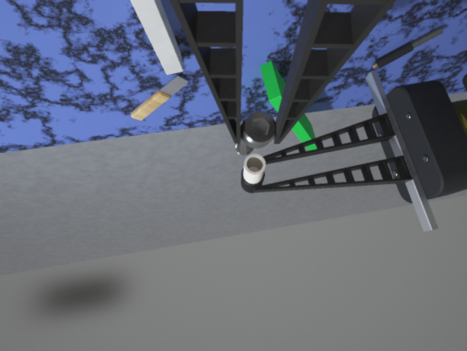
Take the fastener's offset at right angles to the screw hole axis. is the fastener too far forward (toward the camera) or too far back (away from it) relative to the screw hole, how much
too far back, 1.8 mm
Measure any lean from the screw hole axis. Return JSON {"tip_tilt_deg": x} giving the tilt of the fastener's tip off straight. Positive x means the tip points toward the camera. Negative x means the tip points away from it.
{"tip_tilt_deg": -7}
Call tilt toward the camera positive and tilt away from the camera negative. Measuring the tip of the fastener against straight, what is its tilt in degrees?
-7°
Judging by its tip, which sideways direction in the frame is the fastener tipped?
Left
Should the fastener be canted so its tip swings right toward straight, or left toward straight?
Right
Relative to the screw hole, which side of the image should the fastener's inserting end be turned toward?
Right
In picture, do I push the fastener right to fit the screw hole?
Yes
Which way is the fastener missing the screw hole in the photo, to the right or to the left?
It's missing it to the left.
